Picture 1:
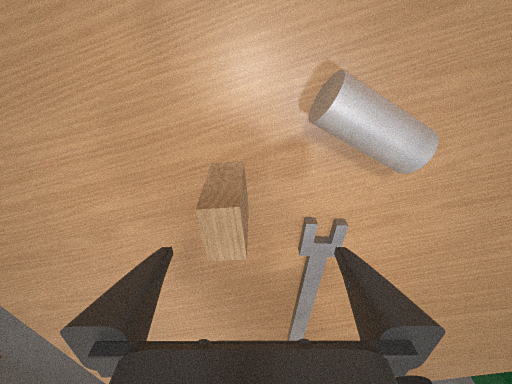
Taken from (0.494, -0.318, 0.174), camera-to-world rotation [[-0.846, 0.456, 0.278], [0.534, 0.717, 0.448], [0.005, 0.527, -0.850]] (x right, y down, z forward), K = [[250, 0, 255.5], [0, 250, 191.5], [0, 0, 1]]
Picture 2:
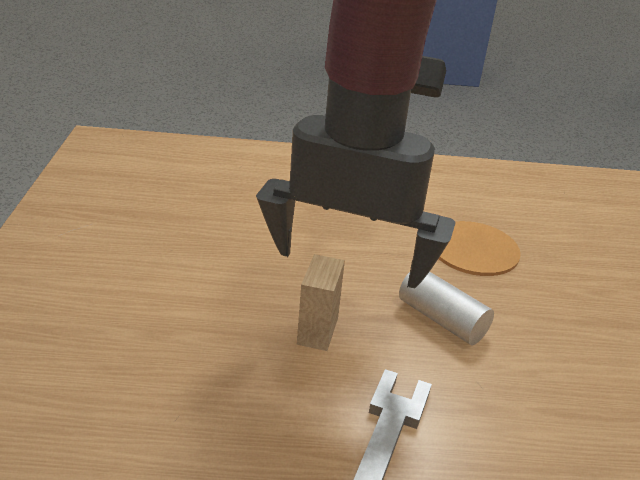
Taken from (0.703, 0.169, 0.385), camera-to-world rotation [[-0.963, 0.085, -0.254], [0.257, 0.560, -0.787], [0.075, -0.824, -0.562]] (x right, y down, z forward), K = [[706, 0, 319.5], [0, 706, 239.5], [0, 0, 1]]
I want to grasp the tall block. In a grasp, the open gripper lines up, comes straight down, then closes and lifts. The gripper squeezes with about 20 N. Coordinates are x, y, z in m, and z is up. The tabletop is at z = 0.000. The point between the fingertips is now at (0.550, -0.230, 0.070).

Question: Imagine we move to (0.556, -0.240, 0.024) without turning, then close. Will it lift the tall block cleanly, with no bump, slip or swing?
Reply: Yes

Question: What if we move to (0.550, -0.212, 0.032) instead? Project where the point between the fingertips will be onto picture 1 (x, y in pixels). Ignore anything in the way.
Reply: (267, 228)

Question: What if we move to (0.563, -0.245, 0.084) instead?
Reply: (216, 262)

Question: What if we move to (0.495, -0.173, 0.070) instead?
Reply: (378, 272)

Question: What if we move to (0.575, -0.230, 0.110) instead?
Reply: (208, 333)

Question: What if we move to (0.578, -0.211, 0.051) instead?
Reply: (235, 264)

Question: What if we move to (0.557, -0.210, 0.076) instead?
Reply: (262, 283)

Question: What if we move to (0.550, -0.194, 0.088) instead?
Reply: (288, 312)

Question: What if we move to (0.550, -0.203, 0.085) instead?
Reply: (279, 298)
